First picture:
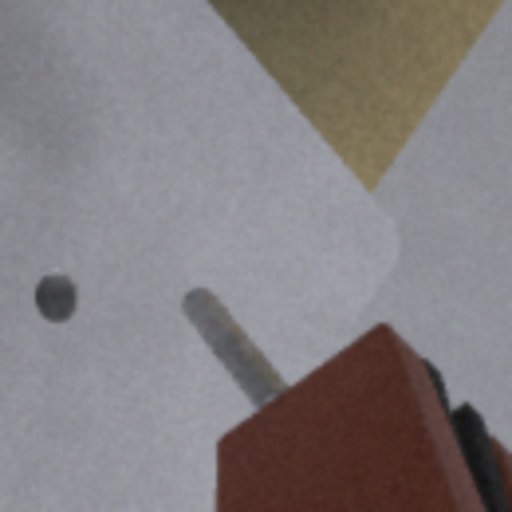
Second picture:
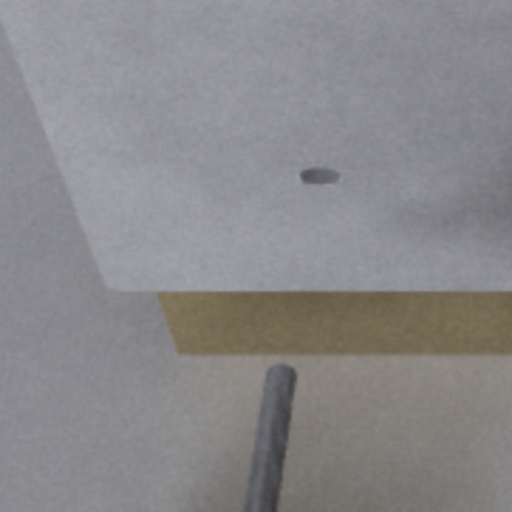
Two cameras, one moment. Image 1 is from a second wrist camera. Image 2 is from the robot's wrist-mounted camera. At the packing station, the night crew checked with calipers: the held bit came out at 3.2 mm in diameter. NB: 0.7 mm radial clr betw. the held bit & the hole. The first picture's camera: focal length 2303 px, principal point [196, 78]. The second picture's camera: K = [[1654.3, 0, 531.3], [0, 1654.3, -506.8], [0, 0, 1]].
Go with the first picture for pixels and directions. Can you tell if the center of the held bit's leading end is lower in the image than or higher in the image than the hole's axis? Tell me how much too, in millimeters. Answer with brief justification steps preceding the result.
Leading end at [198, 303], hole at [57, 297]
Gap along the axis ≈ 20.2 mm
Pushed straight in, it lands at [73, 313]
Its miss has a component of 18.2 px down in the image
Scale that way ≈ 10.62 px/mm
Offset = 18.2 / 10.62 = 1.7 mm
Final answer: Lower, 1.7 mm

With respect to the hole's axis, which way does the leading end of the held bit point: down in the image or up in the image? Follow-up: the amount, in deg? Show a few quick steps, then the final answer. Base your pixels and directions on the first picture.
Leading end at [198, 303]
20 mm back along its center line: [262, 384]
If it were straight, that would be at [343, 291]
The difference has a component of 85.3 px down in the image
At about 12.55 px/mm, that's 85.3 / 12.55 = 6.8 mm
Its rear end leans asin(6.8 / 20) = 20° that way, so its leading end points up in the image
Final answer: Up, 20°

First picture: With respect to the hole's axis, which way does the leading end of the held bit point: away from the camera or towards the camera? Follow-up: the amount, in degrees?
Away, 22°

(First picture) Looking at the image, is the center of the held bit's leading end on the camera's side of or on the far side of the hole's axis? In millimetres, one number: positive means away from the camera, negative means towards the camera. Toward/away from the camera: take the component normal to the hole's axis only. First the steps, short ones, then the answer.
The first picture: leading end at [198, 303], hole at [57, 297]
The second picture: leading end at [281, 373], hole at [320, 177]
Let g be the gap along the axis, d the offset away from the first picture's camera, and s the offset downward in the first picture
s ≈ 1.7 mm
In the first picture it looks 12.3 mm out along the axis: 0.54 g + 0.84 d - 0.01 s = 12.3
In the second picture it looks 18.7 mm out along the axis: 0.92 g + 0.3 d - 0.24 s = 18.7
Solving: g = 20.2 mm, d = 1.7 mm
Final answer: +1.7
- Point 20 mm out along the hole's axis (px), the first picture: [180, 285]
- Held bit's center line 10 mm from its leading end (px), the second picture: [269, 454]
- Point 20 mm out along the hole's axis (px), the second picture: [305, 371]
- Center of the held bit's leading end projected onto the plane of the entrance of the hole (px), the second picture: [298, 177]

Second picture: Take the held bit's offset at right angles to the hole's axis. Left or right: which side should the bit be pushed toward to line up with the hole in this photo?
right
